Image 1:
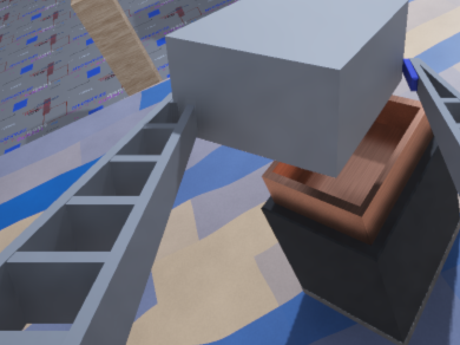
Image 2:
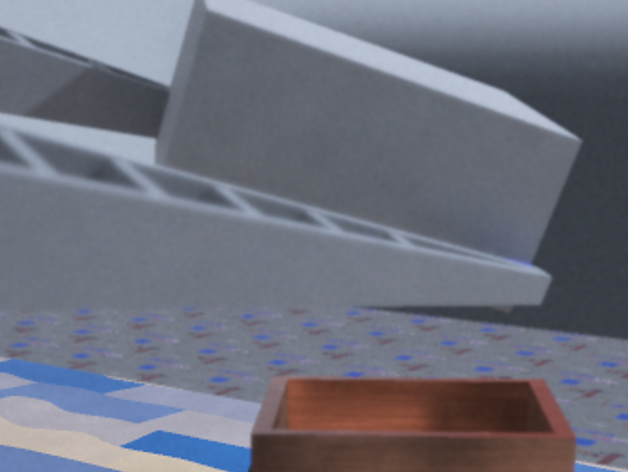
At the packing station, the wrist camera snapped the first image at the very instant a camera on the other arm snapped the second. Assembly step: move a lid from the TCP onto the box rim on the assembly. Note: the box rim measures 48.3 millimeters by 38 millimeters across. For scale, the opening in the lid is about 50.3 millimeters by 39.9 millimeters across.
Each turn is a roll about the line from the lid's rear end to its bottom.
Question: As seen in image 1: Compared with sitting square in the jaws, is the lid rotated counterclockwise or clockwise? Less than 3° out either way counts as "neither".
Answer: clockwise
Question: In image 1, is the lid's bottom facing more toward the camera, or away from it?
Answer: away
